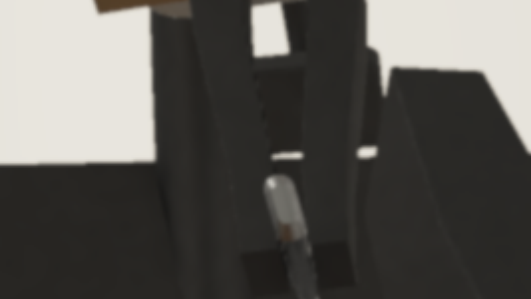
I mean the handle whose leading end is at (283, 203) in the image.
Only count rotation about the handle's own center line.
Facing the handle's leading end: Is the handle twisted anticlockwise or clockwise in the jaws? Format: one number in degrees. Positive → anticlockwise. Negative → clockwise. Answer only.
8.9
